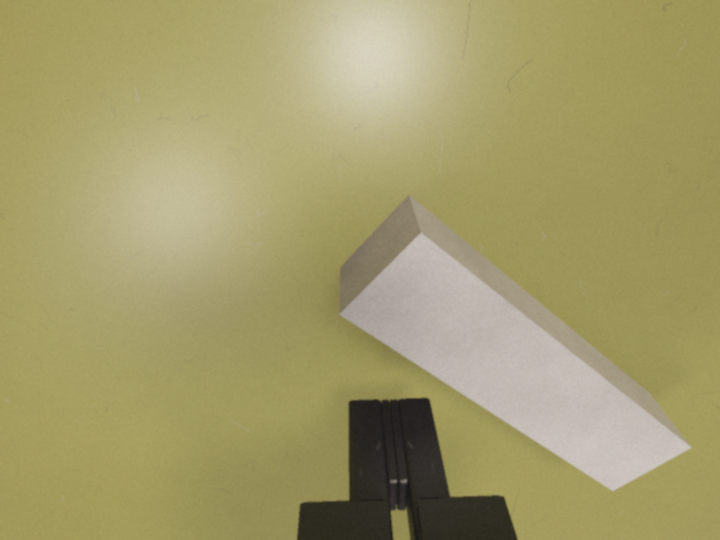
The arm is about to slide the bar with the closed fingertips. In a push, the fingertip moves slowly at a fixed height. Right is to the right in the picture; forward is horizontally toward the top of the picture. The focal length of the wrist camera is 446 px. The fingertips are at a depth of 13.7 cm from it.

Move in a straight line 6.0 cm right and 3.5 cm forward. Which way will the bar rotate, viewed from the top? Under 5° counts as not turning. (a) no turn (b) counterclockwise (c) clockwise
c
